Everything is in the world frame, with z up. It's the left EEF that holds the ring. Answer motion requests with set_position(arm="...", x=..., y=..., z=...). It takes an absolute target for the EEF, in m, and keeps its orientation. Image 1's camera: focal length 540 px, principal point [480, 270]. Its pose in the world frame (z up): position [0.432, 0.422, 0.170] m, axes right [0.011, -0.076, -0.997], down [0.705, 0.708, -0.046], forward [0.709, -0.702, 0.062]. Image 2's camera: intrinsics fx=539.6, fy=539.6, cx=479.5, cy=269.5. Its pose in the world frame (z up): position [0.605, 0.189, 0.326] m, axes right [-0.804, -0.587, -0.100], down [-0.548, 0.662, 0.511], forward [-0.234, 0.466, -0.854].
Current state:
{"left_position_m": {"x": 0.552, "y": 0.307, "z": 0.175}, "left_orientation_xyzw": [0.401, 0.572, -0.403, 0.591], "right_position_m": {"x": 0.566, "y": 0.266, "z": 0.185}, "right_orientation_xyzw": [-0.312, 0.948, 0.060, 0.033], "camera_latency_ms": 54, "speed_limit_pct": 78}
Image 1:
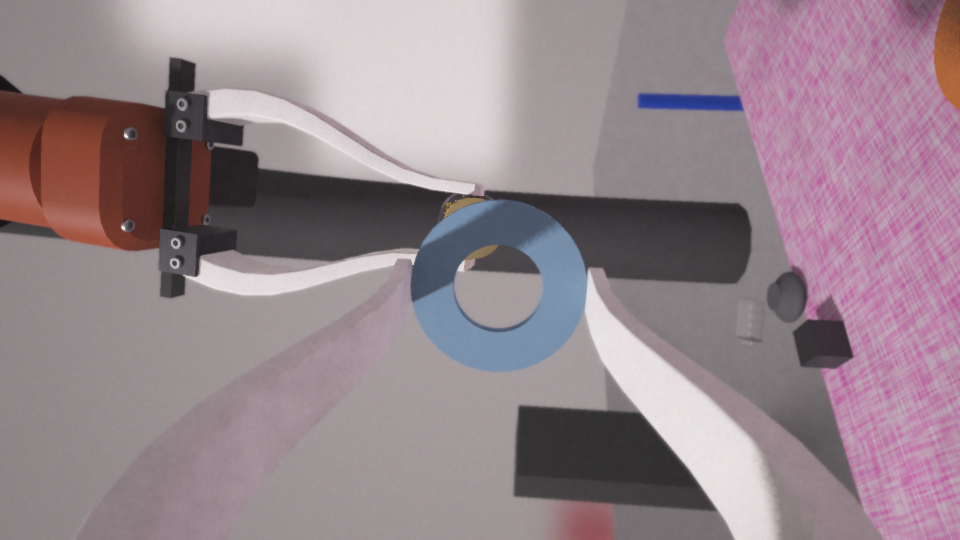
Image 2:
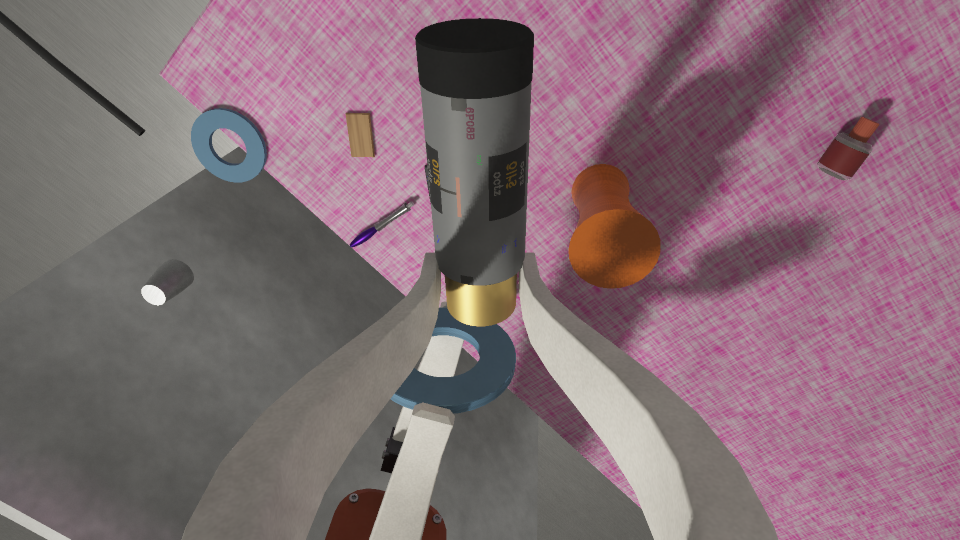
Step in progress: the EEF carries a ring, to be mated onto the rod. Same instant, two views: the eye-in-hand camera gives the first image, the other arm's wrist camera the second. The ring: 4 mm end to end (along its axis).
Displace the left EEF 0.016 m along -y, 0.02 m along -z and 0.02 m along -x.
set_position(arm="left", x=0.532, y=0.291, z=0.155)
